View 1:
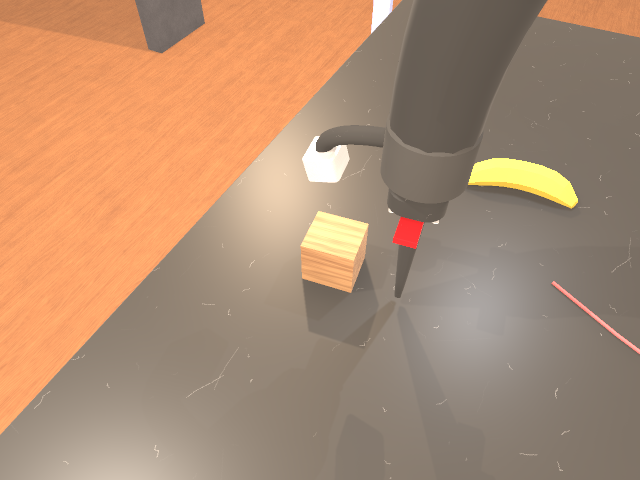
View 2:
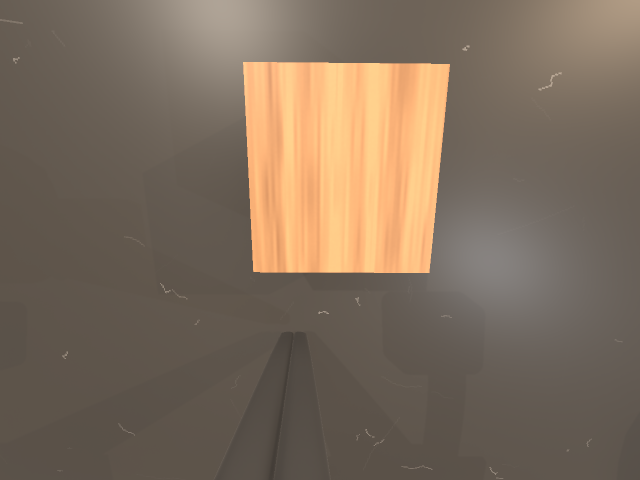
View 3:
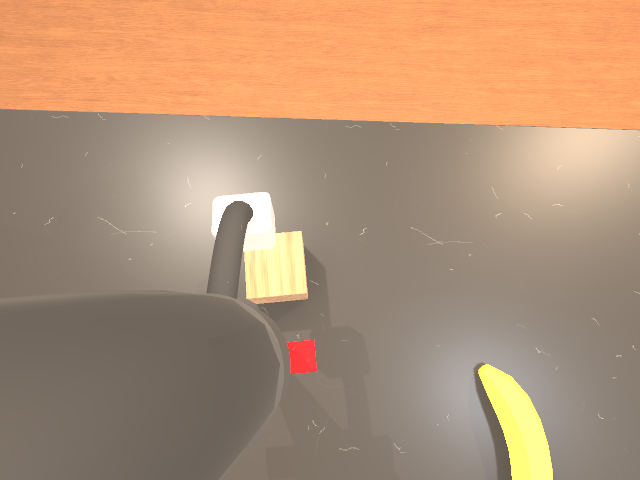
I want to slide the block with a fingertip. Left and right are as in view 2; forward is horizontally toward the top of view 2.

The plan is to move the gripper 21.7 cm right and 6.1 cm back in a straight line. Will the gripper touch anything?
Yes
